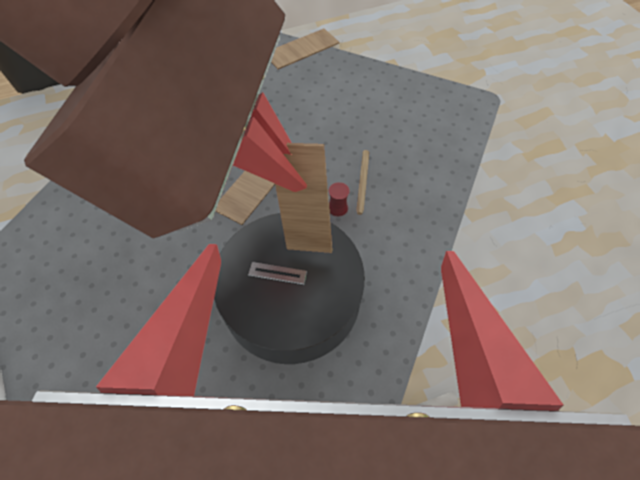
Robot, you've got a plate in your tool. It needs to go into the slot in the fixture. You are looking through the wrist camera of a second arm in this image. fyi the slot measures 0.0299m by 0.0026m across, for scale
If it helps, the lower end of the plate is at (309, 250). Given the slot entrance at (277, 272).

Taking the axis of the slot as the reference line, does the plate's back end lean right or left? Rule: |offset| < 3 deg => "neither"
neither
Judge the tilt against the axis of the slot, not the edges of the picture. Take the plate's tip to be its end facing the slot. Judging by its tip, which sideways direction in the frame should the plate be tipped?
Left
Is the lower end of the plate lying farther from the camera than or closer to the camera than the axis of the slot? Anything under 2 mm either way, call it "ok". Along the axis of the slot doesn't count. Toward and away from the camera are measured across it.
Farther
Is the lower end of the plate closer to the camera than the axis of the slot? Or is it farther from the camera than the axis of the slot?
Farther
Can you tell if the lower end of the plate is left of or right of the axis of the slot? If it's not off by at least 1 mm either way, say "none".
Right
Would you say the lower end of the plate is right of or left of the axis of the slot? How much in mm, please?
22.3 mm right
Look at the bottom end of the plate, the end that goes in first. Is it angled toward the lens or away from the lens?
toward
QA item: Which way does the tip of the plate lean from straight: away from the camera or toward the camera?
The tip leans 16° toward the camera.
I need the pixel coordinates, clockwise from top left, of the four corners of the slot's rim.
(255, 267), (300, 274), (299, 278), (254, 270)
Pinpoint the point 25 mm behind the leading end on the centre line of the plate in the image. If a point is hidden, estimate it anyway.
(305, 221)
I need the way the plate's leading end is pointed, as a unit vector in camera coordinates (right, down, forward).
[0.07, 0.72, 0.69]
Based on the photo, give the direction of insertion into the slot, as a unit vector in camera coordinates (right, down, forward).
[0.00, 0.50, 0.86]
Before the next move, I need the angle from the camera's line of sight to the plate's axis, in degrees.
45
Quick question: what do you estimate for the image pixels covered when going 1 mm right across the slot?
1.5
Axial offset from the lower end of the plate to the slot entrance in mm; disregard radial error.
8.8 mm
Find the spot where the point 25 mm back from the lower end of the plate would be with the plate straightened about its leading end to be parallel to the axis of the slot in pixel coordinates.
(308, 229)
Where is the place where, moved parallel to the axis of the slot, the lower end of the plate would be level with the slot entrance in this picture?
(309, 256)
